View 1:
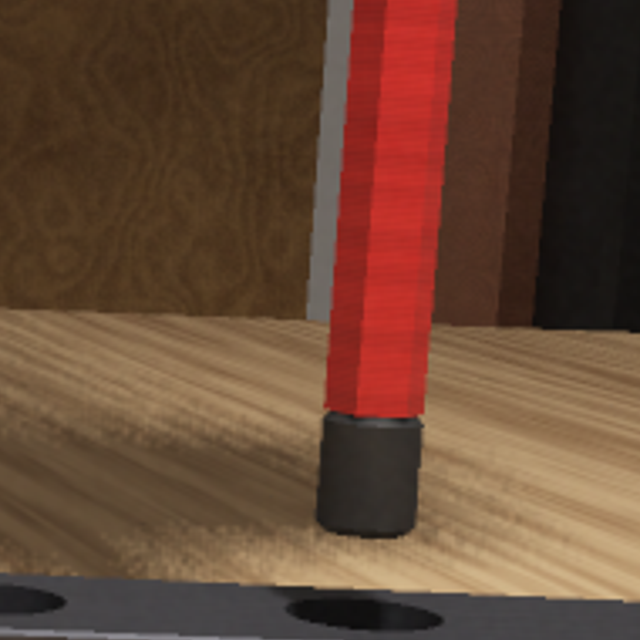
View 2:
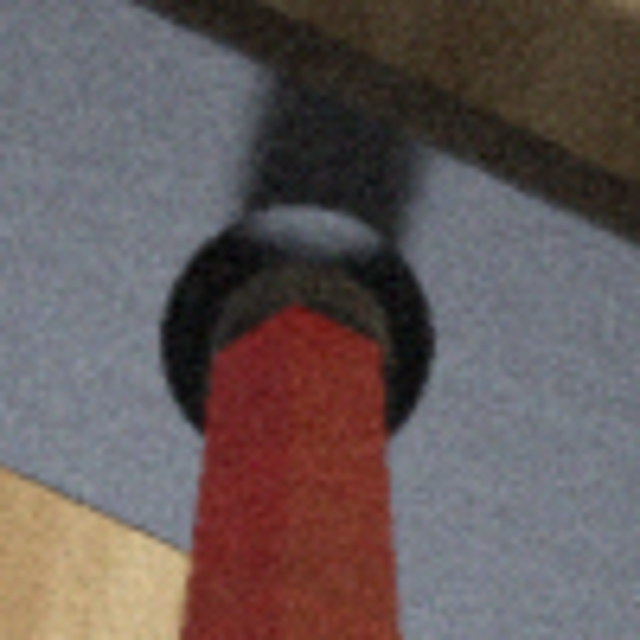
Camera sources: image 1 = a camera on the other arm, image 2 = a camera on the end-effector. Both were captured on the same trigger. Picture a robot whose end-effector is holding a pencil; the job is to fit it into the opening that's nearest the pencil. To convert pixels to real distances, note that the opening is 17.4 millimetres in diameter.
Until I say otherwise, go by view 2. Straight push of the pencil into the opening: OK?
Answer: Yes. It's lined up and straight, so guide it straight in.

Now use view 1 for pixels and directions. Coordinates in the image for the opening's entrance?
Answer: (364, 614)

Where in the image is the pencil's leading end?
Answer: (364, 531)

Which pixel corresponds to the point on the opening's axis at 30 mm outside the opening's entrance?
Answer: (385, 337)

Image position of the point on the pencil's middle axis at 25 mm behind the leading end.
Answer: (382, 300)

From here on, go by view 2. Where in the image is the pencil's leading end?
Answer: (301, 348)

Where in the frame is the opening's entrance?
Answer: (297, 342)

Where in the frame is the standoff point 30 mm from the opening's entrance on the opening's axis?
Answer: (293, 454)

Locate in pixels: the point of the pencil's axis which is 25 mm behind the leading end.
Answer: (299, 444)

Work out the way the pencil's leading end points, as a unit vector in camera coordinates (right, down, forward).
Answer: [0.01, -0.22, 0.98]

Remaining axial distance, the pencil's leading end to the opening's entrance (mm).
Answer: 9 mm

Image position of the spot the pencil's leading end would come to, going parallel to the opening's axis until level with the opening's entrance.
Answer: (301, 319)

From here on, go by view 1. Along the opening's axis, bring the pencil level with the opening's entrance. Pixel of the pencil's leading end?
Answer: (358, 611)

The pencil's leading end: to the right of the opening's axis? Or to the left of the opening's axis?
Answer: left

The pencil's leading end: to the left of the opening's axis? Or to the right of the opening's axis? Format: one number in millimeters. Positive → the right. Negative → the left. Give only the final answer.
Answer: -1
